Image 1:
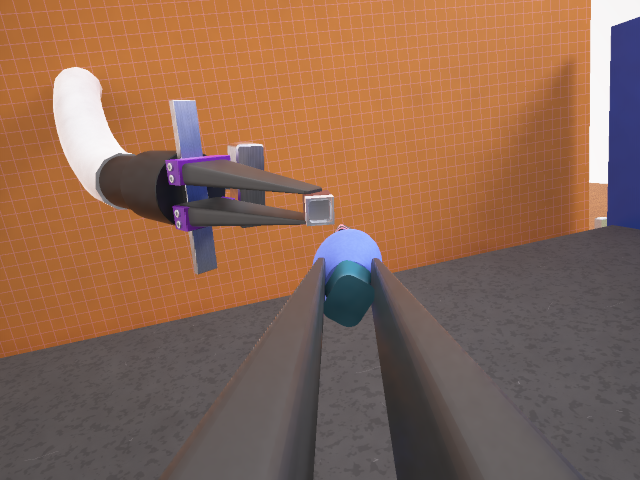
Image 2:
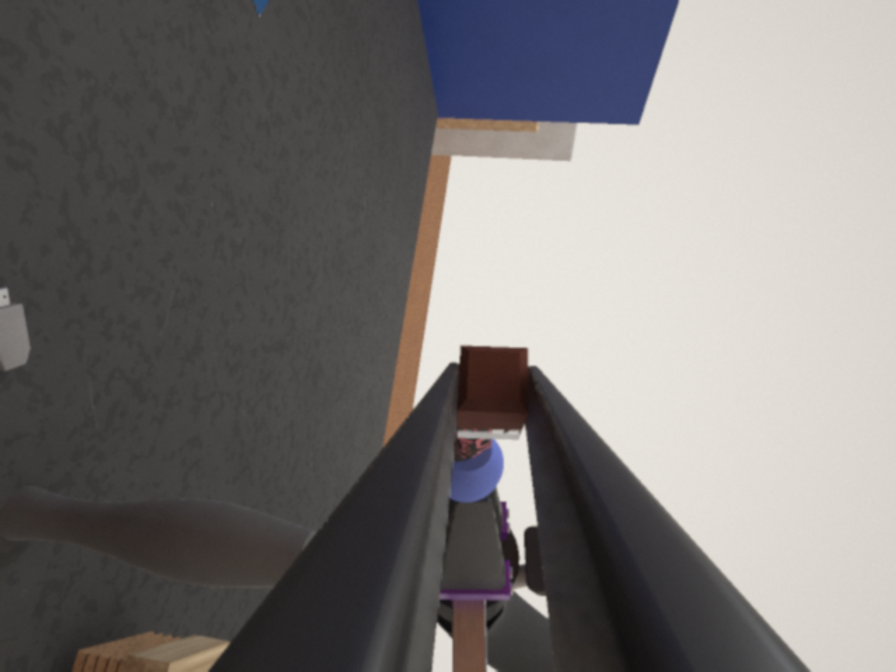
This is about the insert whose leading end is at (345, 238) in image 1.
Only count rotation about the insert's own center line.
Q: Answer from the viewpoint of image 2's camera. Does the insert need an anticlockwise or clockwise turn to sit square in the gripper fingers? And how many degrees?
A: 29 degrees clockwise
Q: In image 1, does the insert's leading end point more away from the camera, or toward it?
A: away
